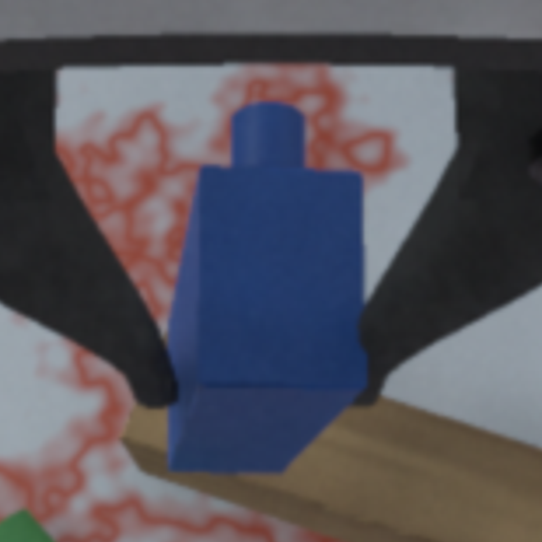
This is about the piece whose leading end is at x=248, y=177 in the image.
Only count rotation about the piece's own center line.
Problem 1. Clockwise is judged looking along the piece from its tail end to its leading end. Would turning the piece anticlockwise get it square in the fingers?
yes
